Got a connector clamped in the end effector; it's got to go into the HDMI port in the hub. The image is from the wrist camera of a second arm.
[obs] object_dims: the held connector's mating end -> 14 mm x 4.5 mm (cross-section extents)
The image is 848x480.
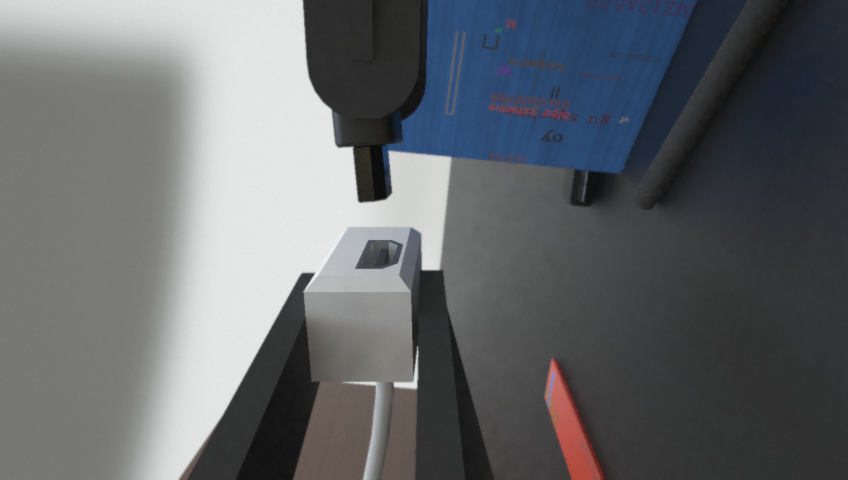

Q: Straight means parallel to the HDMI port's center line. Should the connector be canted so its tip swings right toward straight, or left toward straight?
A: Left
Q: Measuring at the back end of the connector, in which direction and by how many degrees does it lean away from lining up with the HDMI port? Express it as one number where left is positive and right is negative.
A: +3°
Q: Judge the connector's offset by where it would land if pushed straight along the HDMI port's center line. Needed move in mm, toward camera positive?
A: -4.3 mm
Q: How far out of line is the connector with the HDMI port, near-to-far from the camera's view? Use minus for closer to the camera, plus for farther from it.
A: -4.3 mm
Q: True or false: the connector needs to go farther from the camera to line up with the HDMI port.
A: True
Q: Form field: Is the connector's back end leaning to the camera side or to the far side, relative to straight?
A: The back end leans 8° to the far side.
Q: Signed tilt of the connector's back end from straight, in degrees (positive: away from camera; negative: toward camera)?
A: +8°
